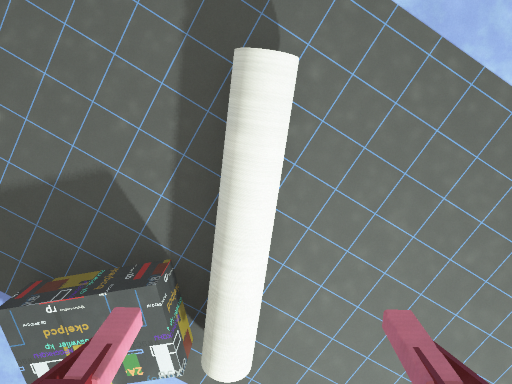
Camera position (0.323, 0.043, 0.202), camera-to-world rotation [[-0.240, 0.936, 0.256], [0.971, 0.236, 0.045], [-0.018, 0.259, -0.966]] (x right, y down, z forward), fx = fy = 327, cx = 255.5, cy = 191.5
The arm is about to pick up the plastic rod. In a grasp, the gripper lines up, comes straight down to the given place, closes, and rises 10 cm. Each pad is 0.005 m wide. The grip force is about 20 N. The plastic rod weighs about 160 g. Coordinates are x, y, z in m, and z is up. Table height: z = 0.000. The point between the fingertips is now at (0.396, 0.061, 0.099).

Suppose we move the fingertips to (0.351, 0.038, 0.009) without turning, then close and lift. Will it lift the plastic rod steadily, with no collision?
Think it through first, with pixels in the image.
Open fingertips: (168, 148) and (316, 148)
Their height above the table: 0.009 m
Way in: clear.
The fingers overlap it by 0.025 m from their tips.
Width at the pads: 0.034 m
Once gripped, the pads press on it about 5° from head-on.
Weight: about 160 g
Center of mass: (244, 227), 0.047 m horizontally from the middle of where it's gripped
The pads can hold that.
Answer: Yes

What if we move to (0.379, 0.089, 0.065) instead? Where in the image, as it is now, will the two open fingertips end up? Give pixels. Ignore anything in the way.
(235, 251) and (428, 252)

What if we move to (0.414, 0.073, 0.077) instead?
(179, 325) and (375, 327)

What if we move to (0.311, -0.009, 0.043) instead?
(63, 48) and (254, 47)
